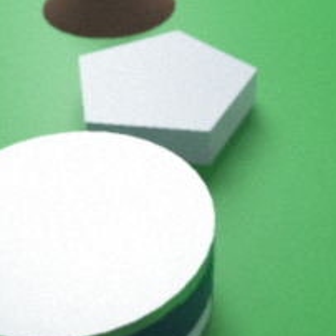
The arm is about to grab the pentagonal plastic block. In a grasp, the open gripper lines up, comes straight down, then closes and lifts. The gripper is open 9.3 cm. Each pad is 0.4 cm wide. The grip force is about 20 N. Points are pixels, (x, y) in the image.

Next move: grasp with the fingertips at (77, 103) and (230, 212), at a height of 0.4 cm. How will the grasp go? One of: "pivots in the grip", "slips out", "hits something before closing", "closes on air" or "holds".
hits something before closing
